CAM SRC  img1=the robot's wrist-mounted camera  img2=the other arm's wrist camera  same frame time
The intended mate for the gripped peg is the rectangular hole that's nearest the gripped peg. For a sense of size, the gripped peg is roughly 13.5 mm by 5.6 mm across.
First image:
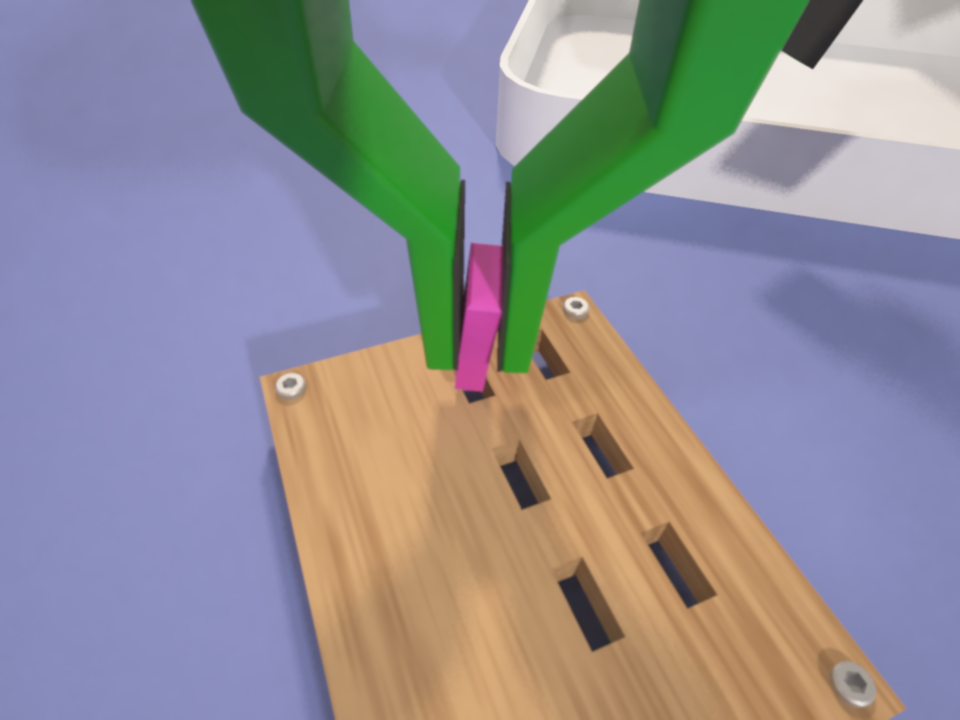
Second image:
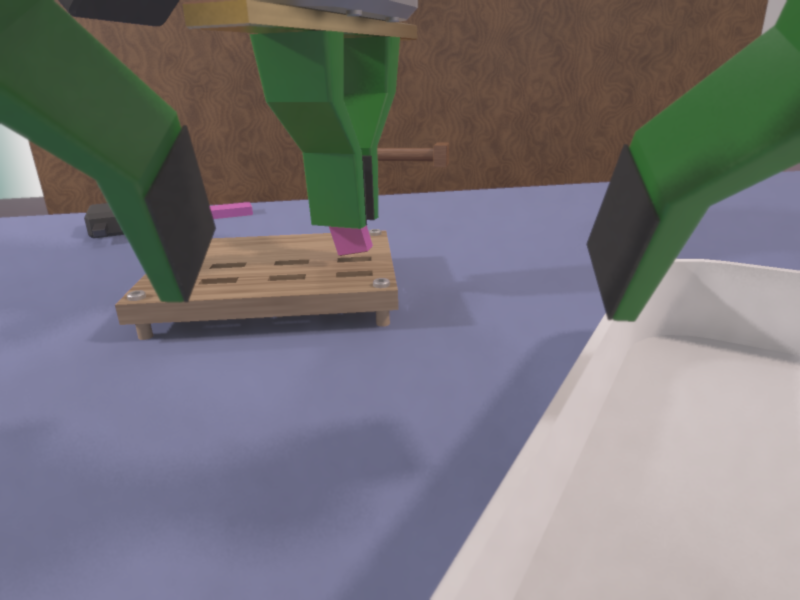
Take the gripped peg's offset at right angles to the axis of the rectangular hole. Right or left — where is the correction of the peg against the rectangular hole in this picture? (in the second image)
Left
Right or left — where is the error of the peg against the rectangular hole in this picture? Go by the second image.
Right
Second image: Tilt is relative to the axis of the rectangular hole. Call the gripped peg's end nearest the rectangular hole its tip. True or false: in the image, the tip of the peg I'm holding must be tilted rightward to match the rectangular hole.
False
